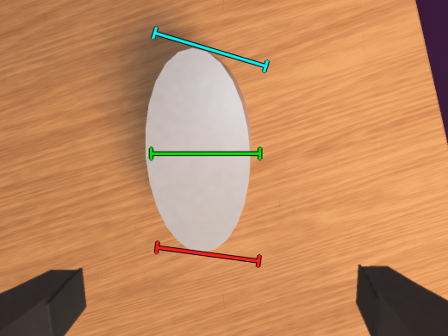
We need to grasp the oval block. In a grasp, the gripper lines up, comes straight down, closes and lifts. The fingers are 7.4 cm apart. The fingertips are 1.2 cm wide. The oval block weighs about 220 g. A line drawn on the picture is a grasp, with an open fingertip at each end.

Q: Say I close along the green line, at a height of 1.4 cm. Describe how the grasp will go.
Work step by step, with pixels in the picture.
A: Open fingertips: [151, 153] and [259, 153]
Way in: clear.
The fingers overlap it by 2.5 cm from their tips.
Width at the pads: 6.2 cm
Once gripped, the pads press on it head-on.
Weight: about 220 g
Center of mass: [203, 149], 0.4 cm horizontally from the middle of where it's gripped
The pads can hold that.
Answer: It's held firmly, and lifts cleanly.
